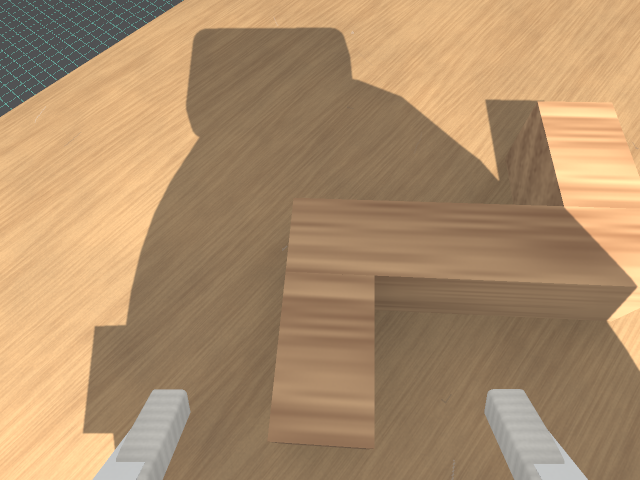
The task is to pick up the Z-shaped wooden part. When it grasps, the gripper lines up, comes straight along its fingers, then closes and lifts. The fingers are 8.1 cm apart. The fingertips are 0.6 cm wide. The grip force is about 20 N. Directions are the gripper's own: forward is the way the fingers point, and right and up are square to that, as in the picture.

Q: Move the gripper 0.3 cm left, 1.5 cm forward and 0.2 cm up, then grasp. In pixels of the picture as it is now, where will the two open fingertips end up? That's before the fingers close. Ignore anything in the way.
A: [193, 357] and [457, 356]

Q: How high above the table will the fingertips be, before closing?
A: 2.3 cm

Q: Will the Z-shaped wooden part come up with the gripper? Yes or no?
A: Yes
